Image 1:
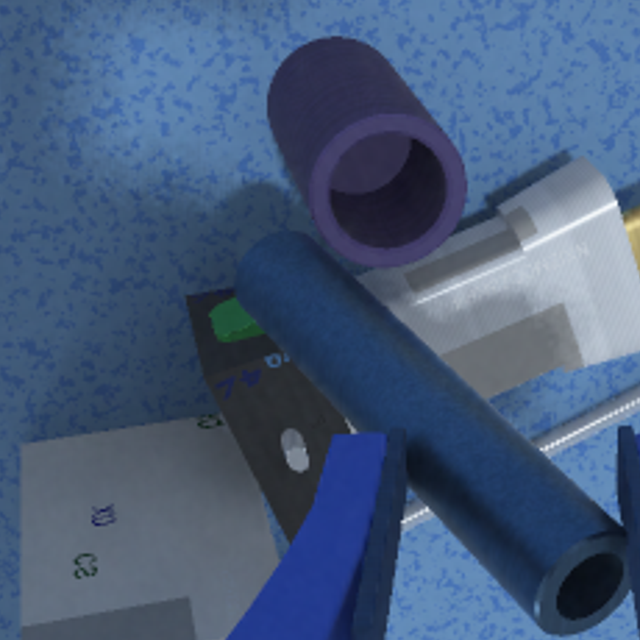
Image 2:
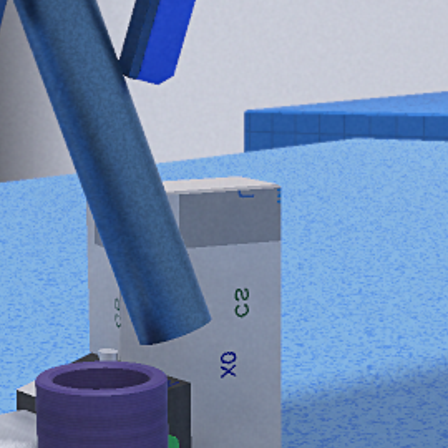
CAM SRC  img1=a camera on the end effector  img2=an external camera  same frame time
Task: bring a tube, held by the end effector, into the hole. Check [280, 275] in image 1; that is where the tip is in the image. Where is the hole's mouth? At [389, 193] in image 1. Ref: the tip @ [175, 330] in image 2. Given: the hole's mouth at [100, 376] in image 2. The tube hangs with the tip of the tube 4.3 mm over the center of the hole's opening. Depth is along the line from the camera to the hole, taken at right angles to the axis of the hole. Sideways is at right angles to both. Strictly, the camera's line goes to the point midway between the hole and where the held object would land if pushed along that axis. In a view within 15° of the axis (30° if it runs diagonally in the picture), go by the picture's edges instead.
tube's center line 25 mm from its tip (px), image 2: [122, 184]
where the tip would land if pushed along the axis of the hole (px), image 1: [275, 262]
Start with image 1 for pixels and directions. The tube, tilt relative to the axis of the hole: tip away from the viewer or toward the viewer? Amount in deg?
toward, 13°
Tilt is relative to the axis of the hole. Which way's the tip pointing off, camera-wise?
Toward the camera.
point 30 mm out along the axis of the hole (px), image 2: [96, 180]
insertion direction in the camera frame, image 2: [0.04, 0.98, 0.19]
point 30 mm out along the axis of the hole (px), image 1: [446, 286]
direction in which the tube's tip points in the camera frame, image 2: [0.35, 0.93, 0.13]
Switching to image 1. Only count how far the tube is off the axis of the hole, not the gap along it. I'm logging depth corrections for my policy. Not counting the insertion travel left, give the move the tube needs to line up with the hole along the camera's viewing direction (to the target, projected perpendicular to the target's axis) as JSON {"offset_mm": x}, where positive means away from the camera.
{"offset_mm": -2}
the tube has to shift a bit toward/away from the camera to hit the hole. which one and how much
toward, 2 mm
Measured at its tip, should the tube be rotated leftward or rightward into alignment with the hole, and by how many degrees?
Rightward, 13°
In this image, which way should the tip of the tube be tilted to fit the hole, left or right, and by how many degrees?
Right, 13 degrees
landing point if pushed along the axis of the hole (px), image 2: [175, 356]
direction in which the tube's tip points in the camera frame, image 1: [-0.54, -0.52, 0.66]
